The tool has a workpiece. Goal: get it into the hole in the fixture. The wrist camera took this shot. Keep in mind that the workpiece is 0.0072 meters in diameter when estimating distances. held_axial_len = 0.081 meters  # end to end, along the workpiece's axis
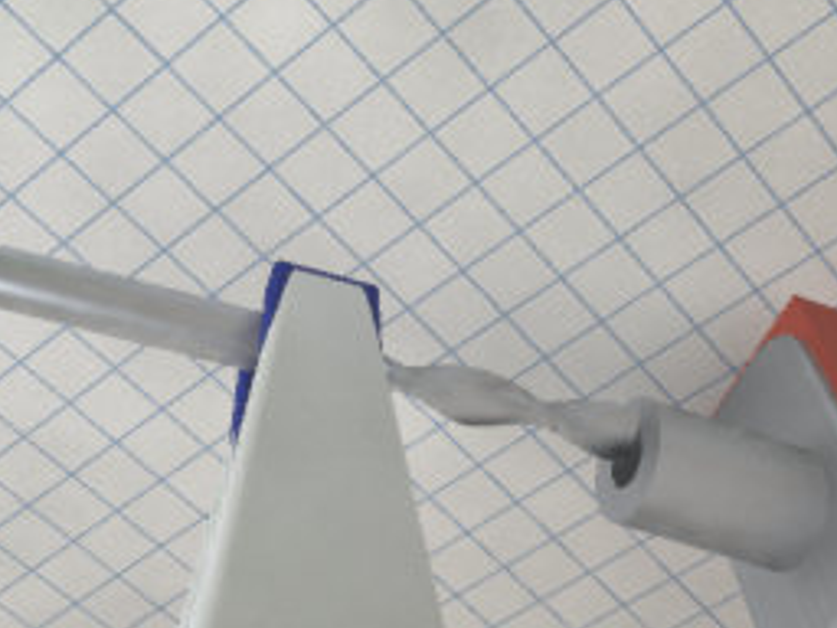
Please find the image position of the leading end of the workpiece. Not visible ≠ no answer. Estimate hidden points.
(628, 436)

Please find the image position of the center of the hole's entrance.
(626, 458)

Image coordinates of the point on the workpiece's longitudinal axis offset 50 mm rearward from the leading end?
(241, 337)

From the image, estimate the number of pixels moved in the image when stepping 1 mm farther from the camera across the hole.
3.7

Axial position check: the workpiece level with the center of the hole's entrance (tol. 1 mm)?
yes

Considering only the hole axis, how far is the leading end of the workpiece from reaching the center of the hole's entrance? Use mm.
0 mm

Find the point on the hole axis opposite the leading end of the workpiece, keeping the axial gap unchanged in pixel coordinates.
(623, 457)

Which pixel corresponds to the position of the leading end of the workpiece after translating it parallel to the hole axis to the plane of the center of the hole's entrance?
(631, 437)

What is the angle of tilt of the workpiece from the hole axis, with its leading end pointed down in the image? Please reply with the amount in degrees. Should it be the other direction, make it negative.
-3

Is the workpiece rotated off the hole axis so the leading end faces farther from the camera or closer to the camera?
closer
